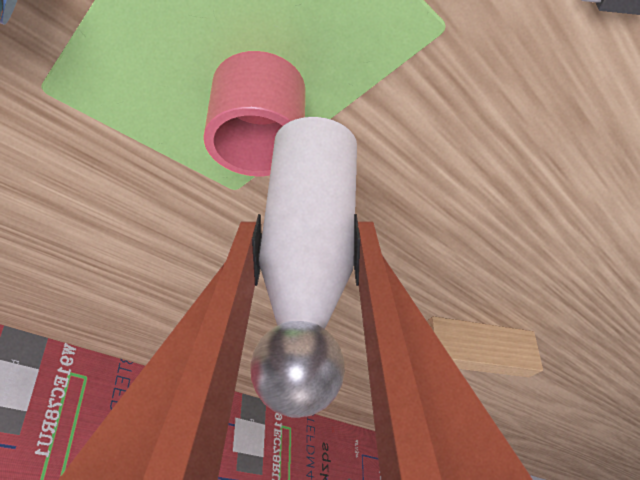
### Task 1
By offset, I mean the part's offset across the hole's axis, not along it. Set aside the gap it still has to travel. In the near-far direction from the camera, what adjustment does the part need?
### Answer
Move it farther from the camera.
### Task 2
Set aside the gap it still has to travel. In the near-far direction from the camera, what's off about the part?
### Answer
It's too near the camera.
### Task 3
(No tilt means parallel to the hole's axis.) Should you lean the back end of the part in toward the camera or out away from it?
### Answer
toward
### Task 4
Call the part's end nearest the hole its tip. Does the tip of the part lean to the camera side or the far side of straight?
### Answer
It leans to the camera side, by 3°.
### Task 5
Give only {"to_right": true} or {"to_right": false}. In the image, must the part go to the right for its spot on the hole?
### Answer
{"to_right": false}
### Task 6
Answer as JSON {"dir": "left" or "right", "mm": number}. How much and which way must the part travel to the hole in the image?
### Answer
{"dir": "left", "mm": 21.5}
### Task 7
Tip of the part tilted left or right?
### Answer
Right
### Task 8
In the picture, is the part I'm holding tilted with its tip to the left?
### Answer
No
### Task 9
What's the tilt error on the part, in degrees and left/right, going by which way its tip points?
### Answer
3° right
